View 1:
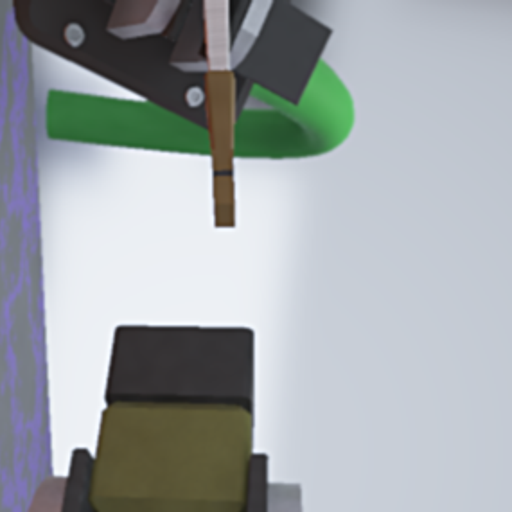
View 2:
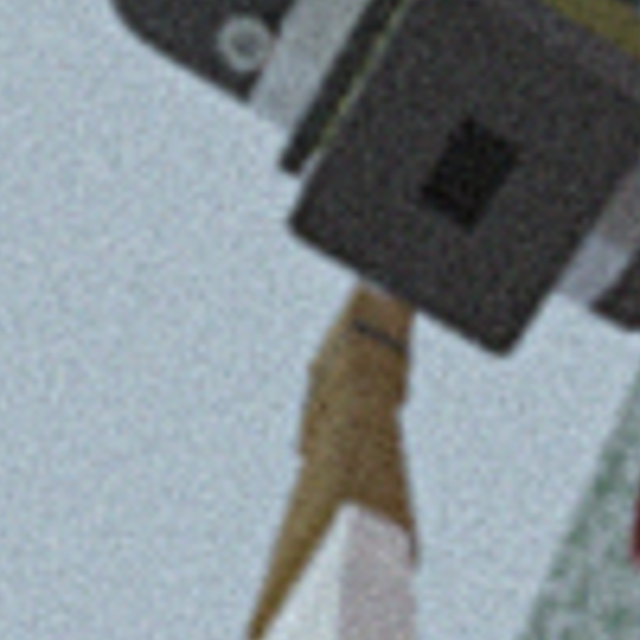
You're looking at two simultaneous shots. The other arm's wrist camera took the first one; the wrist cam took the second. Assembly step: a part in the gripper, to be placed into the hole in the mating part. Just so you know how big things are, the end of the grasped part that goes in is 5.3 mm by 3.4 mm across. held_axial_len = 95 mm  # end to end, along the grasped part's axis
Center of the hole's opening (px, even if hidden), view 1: (189, 370)
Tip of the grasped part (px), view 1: (224, 216)
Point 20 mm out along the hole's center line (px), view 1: (200, 252)
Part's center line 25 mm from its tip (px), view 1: (220, 108)
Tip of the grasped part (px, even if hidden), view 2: (362, 332)
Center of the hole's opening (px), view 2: (468, 174)
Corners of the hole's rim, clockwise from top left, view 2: (464, 115), (522, 150), (472, 232), (415, 198)
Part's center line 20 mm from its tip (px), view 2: (342, 502)
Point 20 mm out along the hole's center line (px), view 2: (442, 275)
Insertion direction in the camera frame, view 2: [0.11, -0.48, 0.87]
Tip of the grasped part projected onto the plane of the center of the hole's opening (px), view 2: (413, 177)
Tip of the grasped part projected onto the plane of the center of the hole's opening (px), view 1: (212, 379)
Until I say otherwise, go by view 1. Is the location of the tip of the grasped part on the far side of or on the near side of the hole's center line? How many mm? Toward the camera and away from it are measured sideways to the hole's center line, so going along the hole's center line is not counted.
Far side, 1.6 mm
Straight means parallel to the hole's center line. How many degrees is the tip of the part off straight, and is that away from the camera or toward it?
2°, toward the camera
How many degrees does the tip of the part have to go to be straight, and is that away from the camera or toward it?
2°, away from the camera
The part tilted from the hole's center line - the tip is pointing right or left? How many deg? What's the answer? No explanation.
Right, 5 degrees
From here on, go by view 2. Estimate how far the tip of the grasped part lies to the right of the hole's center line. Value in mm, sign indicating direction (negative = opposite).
-3.2
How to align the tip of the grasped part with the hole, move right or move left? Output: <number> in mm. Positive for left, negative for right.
-3.2
